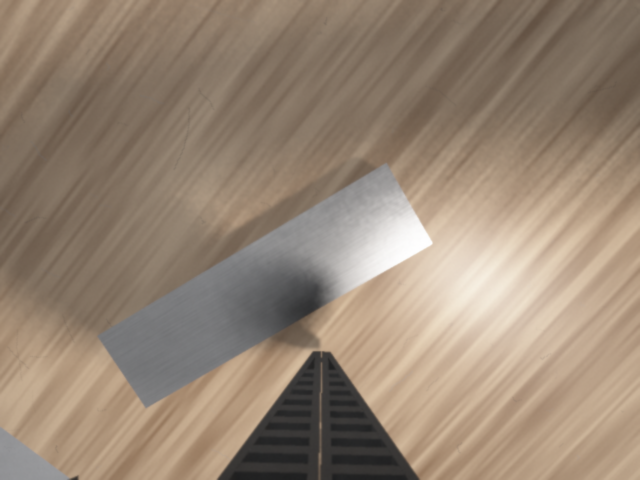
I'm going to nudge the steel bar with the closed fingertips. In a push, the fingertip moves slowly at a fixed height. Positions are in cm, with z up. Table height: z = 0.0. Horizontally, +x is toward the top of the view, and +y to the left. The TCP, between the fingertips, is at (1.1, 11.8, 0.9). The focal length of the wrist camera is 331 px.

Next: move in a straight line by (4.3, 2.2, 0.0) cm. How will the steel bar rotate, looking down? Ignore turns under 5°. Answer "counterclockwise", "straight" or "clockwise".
counterclockwise

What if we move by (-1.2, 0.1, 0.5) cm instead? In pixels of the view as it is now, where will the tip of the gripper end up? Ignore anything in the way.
(318, 386)
